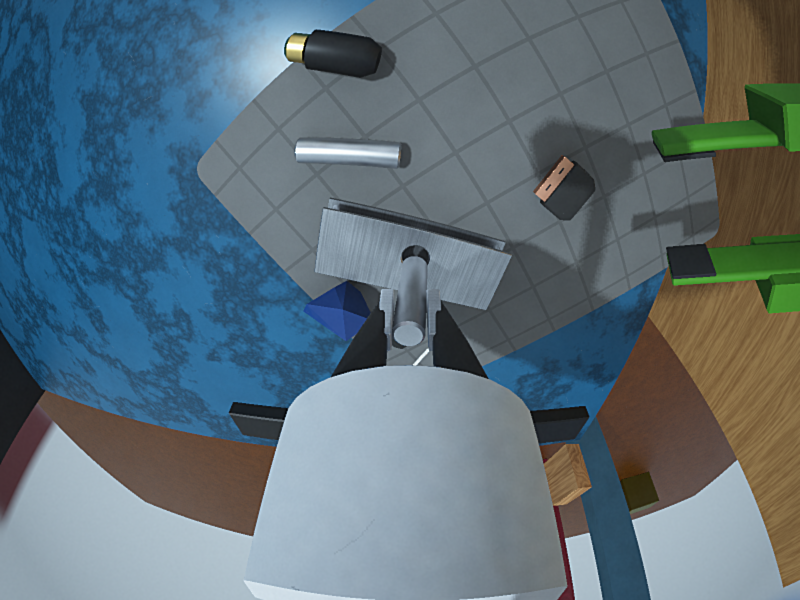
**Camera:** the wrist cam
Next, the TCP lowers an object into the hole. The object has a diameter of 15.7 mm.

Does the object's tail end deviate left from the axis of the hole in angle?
Yes

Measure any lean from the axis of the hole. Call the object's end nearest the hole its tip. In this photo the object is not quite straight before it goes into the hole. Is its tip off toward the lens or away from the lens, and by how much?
Toward the lens, 1.8°

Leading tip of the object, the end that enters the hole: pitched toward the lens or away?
Toward the lens

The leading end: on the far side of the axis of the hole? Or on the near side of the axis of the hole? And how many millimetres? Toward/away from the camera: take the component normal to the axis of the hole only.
3.5 mm to the far side

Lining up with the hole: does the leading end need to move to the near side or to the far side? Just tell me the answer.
Near side
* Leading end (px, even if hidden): [414, 266]
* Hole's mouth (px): [415, 258]
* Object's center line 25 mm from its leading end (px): [412, 290]
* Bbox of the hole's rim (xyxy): [401, 246, 428, 269]
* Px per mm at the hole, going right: 1.6
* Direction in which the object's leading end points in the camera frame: [0.08, -0.61, 0.79]
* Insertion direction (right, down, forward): [0.03, -0.58, 0.81]
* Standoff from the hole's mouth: 4.1 mm
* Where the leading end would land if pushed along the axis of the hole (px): [414, 263]
